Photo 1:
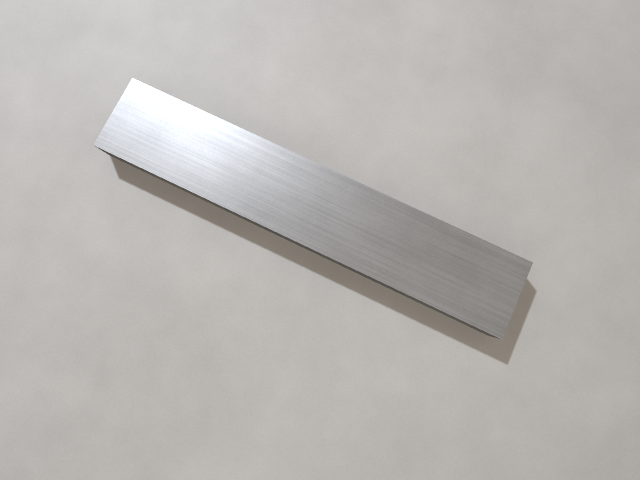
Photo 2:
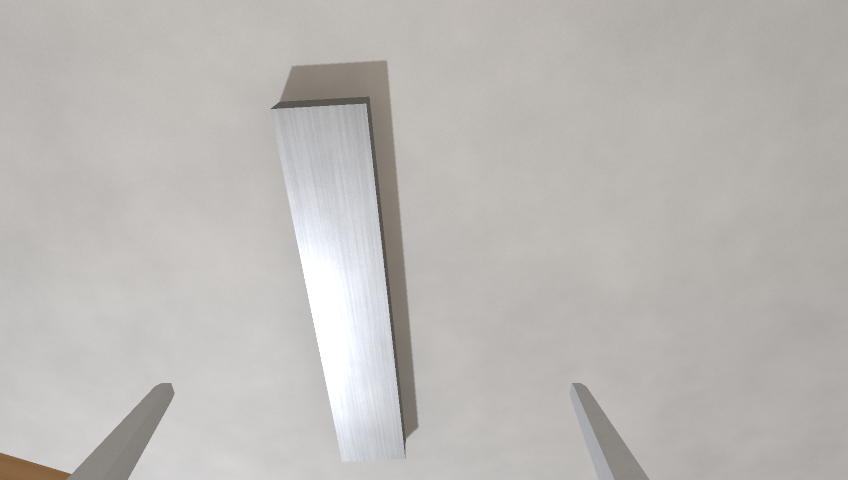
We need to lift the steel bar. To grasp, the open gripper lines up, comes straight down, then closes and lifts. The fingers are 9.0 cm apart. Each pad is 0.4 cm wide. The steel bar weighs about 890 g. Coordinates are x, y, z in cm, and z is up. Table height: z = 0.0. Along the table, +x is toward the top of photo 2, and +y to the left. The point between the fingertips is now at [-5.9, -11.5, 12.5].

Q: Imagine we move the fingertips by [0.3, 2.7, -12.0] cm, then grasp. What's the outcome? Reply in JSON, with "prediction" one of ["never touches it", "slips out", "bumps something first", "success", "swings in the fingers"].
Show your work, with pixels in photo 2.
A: Open fingertips: [235, 183] and [436, 185]
Their height above the table: 0.5 cm
Way in: clear.
The fingers overlap it by 1.0 cm from their tips.
Width at the pads: 3.8 cm
Once gripped, the pads press on it head-on.
Weight: about 890 g
Center of mass: [353, 311], 6.9 cm horizontally from the middle of where it's gripped
That's more twist than the pads can resist.
Answer: {"prediction": "swings in the fingers"}

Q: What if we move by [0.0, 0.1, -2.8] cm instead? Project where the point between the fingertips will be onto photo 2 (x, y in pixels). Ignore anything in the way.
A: [379, 313]

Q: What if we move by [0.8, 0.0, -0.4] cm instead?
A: [372, 349]

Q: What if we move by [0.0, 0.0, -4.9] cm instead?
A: [386, 273]

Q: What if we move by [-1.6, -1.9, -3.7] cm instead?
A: [446, 338]
